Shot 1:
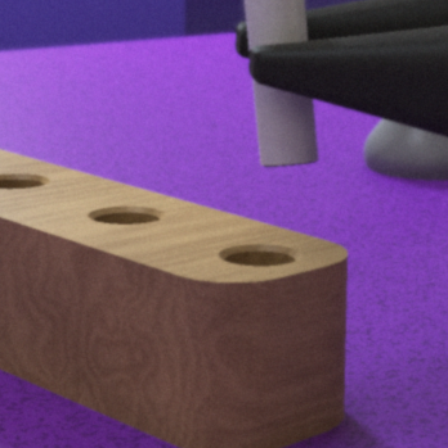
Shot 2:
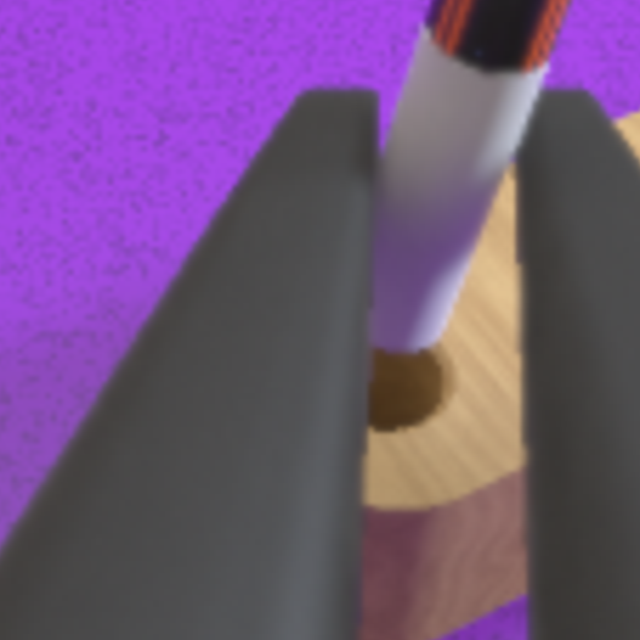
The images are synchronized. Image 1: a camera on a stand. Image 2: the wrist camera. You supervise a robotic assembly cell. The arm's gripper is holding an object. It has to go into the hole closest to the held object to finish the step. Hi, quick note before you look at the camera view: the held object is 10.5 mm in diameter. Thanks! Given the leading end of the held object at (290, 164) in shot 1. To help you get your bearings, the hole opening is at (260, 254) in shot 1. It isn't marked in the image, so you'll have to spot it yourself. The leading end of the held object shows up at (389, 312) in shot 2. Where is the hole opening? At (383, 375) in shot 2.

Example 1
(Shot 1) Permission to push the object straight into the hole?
No. Swing the object's top 6° right and 9° to the near side, pivoting on its tip. Move the object 5.3 mm left. Then guide it straight in.
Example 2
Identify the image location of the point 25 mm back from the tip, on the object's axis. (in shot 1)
(276, 24)
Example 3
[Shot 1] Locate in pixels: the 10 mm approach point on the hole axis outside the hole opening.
(260, 201)
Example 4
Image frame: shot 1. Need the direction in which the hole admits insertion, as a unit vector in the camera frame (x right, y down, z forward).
[-0.05, 0.96, 0.28]
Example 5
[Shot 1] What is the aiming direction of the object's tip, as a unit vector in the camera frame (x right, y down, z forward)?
[0.07, 0.99, 0.15]
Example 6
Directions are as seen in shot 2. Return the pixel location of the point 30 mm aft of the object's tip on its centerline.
(478, 64)
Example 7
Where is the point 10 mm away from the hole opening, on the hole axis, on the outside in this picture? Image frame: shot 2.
(389, 315)
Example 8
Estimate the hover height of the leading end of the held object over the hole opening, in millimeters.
17.0 mm
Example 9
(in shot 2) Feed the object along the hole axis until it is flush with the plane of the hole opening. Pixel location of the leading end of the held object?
(378, 415)
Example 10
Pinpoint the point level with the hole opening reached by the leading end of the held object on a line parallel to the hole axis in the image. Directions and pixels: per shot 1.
(289, 254)
